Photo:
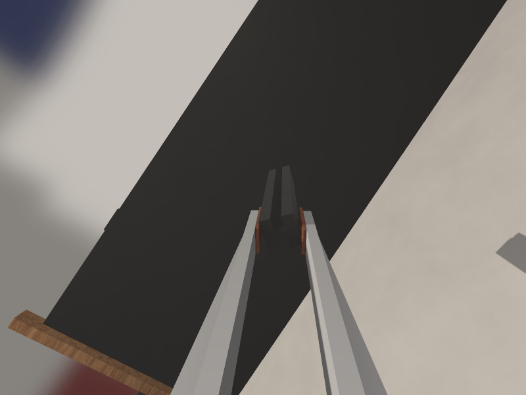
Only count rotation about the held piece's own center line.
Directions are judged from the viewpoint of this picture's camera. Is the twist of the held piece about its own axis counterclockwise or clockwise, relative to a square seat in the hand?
Counterclockwise
